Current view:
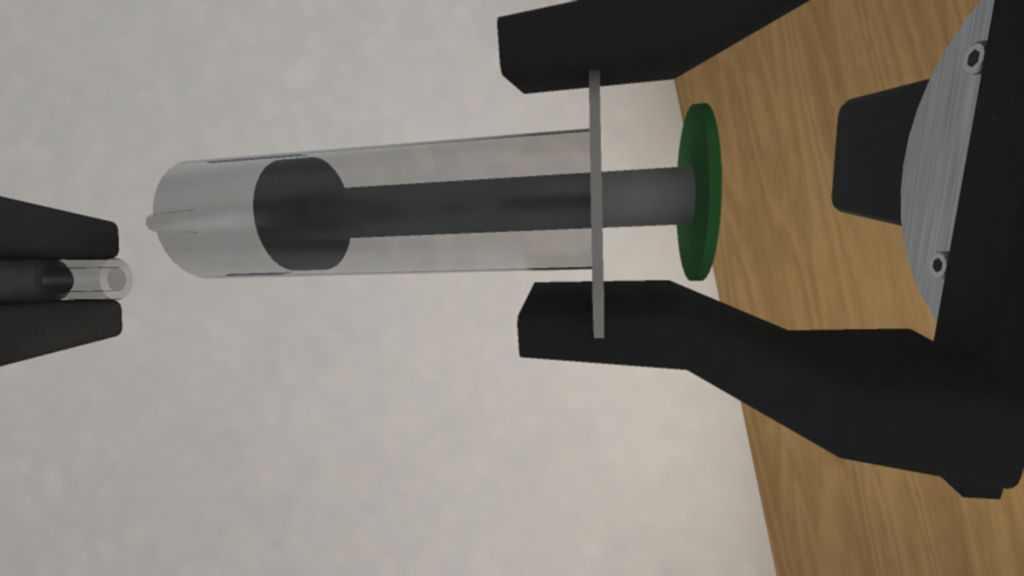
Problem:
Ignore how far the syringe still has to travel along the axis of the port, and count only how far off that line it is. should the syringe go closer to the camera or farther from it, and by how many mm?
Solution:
closer to the camera, 1.6 mm
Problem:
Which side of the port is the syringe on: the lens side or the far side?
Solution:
the far side
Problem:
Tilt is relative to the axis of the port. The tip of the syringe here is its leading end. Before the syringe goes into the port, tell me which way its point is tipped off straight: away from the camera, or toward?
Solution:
Away
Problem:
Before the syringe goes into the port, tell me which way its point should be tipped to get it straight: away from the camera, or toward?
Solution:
Toward
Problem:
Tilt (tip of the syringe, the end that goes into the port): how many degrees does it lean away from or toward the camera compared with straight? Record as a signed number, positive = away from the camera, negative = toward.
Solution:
13.5°
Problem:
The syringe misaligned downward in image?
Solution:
No
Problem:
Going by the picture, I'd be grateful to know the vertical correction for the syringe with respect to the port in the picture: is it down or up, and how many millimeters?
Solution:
Down, 10.7 mm
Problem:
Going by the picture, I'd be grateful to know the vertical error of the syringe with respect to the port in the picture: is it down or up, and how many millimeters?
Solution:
Up, 10.7 mm
